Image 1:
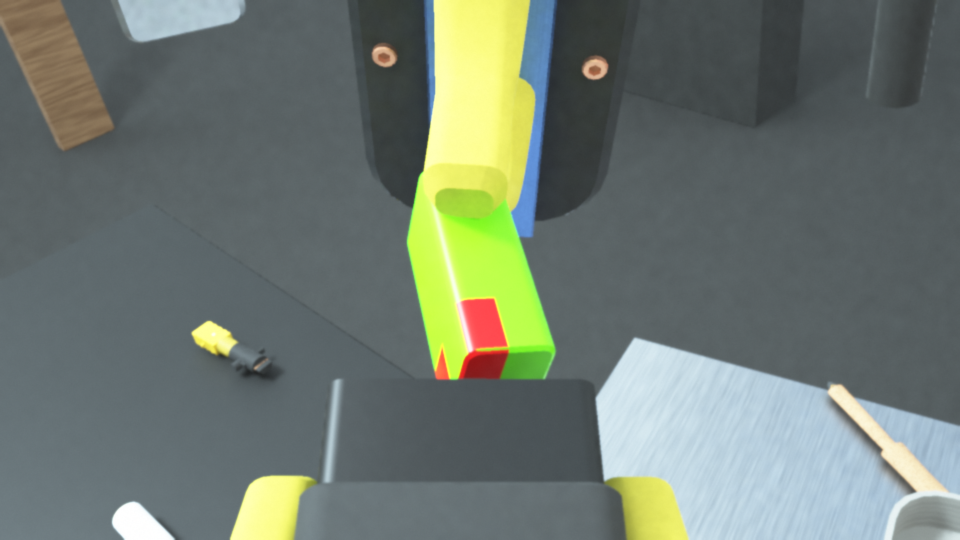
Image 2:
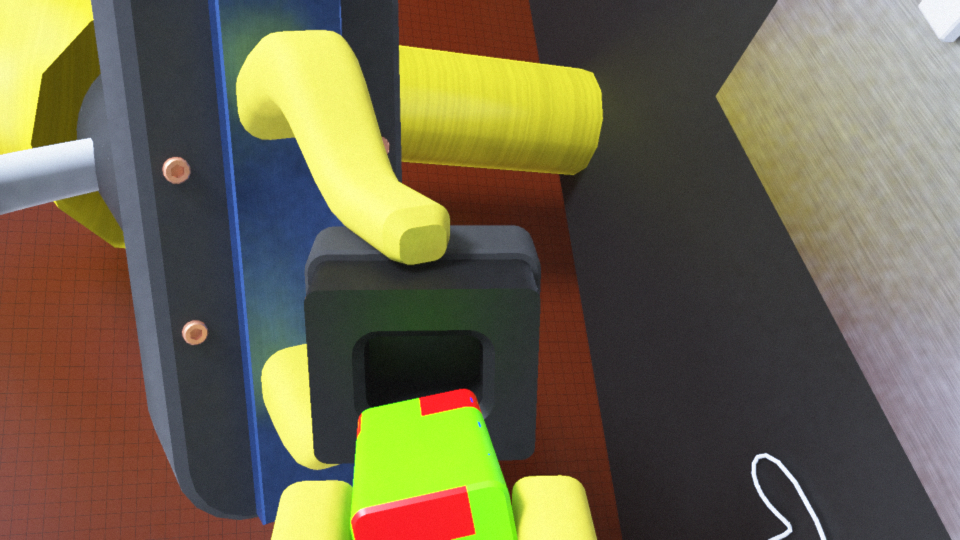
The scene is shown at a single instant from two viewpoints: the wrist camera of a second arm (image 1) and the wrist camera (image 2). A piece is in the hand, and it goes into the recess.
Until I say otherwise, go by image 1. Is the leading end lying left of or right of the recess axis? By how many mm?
right, 5 mm

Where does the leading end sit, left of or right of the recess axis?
right

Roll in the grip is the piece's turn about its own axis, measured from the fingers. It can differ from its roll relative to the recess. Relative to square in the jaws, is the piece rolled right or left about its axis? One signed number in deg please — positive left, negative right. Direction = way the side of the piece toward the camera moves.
-11

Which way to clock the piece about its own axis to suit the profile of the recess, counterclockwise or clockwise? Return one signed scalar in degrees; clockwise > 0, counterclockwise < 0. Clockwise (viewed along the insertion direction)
+10

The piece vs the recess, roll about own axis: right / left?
right

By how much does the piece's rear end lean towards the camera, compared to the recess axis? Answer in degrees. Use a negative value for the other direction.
-3
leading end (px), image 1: (499, 390)
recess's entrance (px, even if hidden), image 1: (461, 449)
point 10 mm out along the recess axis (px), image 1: (461, 375)
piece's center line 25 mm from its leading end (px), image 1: (460, 241)
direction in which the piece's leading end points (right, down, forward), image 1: [0.21, 0.74, -0.64]
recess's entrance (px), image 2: (424, 379)
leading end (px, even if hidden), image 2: (423, 436)
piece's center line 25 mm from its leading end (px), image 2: (433, 517)
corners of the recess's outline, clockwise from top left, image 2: (362, 341), (484, 340), (483, 415), (365, 417)
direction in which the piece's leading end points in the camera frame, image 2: [-0.11, -0.16, 0.98]
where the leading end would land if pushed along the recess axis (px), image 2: (423, 407)
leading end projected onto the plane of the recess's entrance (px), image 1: (501, 449)
